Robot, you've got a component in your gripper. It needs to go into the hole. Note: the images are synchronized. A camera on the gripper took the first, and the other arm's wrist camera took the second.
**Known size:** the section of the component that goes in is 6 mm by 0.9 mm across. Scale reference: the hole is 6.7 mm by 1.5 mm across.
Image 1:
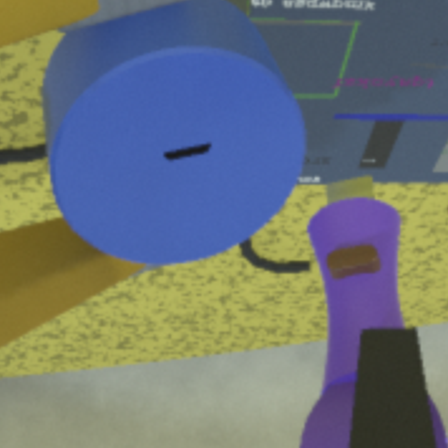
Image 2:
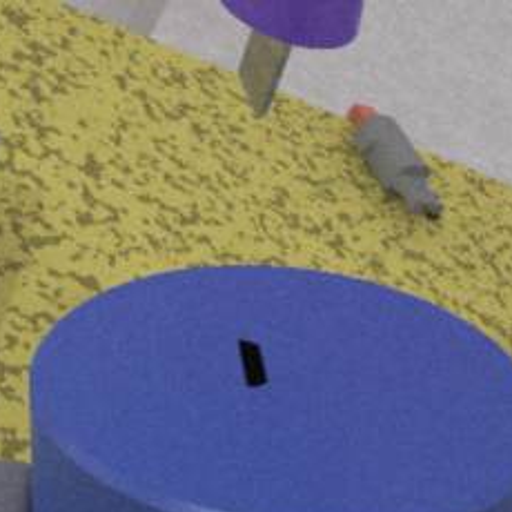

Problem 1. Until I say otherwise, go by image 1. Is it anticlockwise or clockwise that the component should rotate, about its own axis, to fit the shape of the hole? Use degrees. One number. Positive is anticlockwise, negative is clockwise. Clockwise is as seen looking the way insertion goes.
-13
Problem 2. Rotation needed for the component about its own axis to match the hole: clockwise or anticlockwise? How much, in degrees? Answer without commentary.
13° clockwise
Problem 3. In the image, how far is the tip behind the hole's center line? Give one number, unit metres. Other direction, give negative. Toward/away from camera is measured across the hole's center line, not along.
+0.0056
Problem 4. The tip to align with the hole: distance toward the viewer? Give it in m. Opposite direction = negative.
+0.0056
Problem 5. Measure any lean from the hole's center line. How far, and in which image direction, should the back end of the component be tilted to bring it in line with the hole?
16° to the right
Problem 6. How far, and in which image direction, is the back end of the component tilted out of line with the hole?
16° to the left
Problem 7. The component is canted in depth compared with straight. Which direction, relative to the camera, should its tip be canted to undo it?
Away from the camera
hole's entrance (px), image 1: [187, 152]
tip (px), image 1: [349, 181]
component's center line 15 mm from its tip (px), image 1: [360, 278]
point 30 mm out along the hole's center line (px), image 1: [241, 307]
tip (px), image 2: [252, 96]
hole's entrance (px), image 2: [252, 362]
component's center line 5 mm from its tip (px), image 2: [275, 32]
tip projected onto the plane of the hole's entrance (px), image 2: [235, 251]
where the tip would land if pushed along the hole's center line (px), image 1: [319, 128]
